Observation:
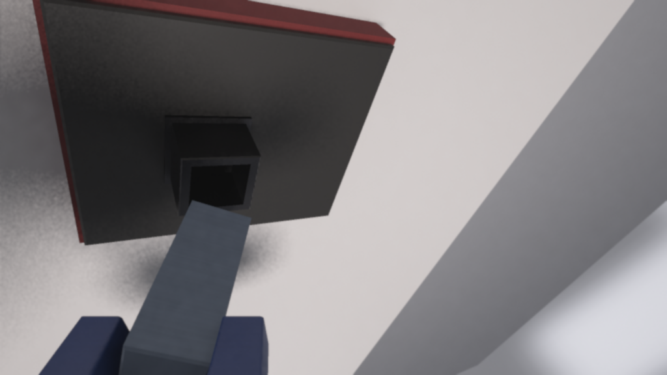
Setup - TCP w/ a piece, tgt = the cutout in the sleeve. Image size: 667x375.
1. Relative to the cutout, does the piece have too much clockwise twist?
Yes.

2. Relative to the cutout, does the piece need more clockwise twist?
No.

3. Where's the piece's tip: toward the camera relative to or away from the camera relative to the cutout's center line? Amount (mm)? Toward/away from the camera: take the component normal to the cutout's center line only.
away, 1.4 mm

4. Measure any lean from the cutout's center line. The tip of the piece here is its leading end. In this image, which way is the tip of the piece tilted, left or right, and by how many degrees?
Right, 24 degrees

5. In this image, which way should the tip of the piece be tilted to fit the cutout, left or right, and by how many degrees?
Left, 24 degrees

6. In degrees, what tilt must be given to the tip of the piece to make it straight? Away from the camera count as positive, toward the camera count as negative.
-10°

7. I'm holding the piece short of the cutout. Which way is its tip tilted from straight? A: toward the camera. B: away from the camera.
B

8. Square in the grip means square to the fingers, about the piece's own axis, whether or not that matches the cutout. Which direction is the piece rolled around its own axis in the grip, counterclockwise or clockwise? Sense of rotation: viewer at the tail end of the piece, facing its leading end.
clockwise

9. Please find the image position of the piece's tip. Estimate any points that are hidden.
(216, 228)

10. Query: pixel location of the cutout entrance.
(219, 187)

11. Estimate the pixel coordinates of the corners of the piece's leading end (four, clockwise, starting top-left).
(194, 201), (249, 217), (236, 252), (185, 238)

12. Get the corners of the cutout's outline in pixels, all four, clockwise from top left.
(191, 166), (250, 164), (243, 204), (188, 209)

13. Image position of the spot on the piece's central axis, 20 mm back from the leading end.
(197, 281)

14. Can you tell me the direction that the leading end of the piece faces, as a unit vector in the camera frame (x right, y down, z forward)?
[0.00, -0.60, 0.80]

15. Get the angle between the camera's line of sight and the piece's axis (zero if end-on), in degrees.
46 deg

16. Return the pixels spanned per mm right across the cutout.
3.2

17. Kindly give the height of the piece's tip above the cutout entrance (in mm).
15.2 mm

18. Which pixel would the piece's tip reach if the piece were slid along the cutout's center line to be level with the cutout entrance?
(206, 193)

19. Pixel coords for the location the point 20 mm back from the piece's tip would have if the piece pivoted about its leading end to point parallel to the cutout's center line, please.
(232, 283)

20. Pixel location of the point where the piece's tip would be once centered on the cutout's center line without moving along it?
(230, 220)
